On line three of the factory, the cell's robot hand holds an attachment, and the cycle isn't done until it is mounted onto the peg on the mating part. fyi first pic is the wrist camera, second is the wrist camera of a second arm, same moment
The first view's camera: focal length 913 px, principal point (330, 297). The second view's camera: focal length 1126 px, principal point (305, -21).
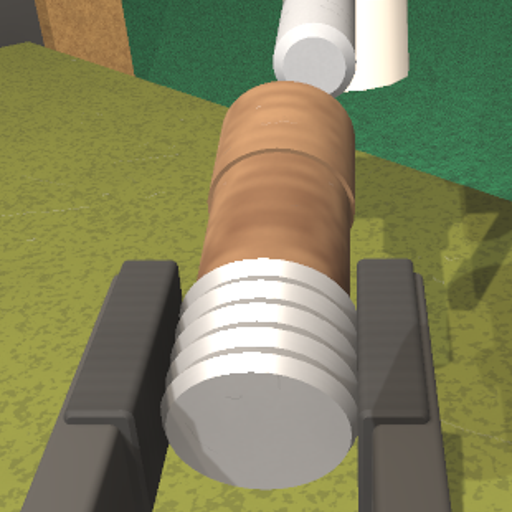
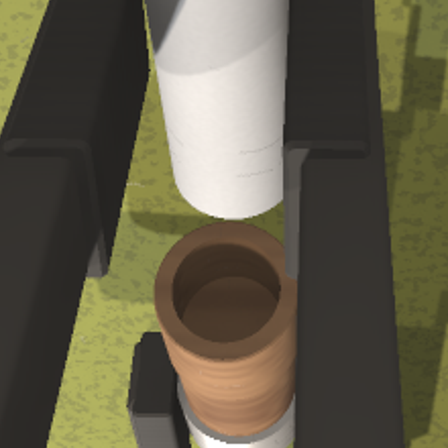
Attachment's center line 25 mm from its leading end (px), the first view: (278, 236)
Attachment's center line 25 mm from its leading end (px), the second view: (235, 343)
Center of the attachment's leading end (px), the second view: (226, 288)
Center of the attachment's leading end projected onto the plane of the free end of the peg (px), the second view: (212, 174)
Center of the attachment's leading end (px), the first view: (288, 139)
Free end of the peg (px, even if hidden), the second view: (236, 173)
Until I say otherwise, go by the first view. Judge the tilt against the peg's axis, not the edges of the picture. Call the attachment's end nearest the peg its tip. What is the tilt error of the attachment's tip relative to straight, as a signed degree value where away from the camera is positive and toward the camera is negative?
-7°
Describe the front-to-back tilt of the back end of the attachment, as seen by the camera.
Leaning away from the camera
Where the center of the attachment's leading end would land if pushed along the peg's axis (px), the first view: (297, 67)
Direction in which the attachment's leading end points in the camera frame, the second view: [0.00, -0.59, -0.81]
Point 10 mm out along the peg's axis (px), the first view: (312, 89)
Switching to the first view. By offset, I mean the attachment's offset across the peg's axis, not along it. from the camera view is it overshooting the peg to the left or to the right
to the left
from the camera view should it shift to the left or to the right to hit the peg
to the right
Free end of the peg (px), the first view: (314, 67)
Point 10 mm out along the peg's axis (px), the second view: (240, 214)
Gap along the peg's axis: 30.7 mm
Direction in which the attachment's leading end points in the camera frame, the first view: [0.02, -0.68, 0.73]
